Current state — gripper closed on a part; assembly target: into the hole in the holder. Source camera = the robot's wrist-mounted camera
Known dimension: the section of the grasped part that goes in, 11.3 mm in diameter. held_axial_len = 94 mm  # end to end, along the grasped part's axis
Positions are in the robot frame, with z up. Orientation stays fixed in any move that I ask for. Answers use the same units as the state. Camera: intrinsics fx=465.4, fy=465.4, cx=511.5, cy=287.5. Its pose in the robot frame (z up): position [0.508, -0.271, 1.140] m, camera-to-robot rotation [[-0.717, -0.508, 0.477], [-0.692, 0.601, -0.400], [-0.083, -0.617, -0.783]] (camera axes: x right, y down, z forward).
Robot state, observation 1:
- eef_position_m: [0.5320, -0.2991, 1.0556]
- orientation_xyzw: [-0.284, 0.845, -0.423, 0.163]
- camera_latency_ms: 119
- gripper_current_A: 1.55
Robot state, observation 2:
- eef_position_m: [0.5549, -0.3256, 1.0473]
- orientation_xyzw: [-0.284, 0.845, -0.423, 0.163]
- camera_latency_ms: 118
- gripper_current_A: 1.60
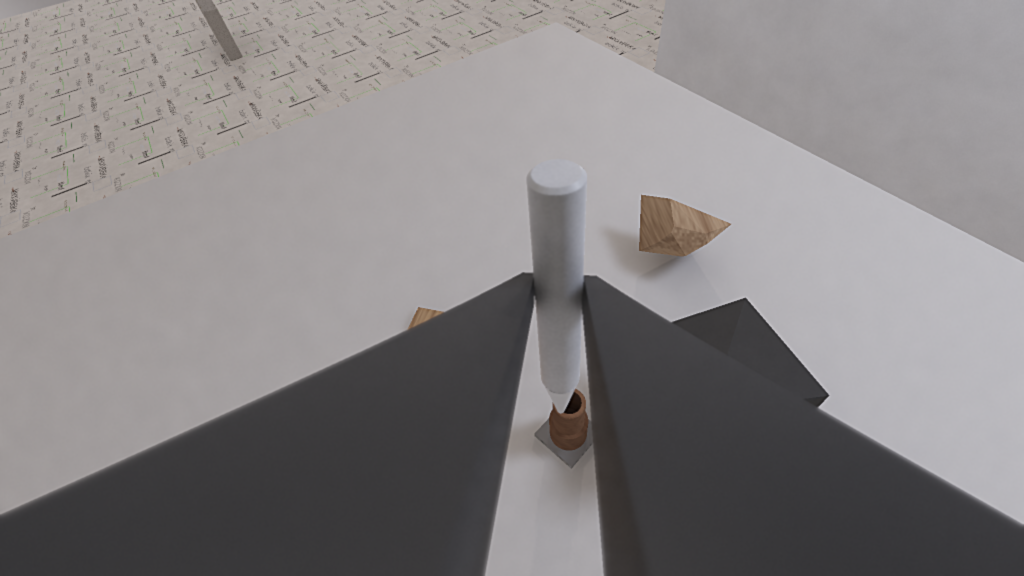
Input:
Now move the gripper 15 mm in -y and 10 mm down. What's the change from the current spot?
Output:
[0.0000, -0.0150, -0.0100]
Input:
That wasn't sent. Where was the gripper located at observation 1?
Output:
[0.5320, -0.2991, 1.0556]
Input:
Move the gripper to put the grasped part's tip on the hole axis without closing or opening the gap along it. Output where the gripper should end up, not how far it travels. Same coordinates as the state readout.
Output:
[0.5710, -0.3507, 1.0473]
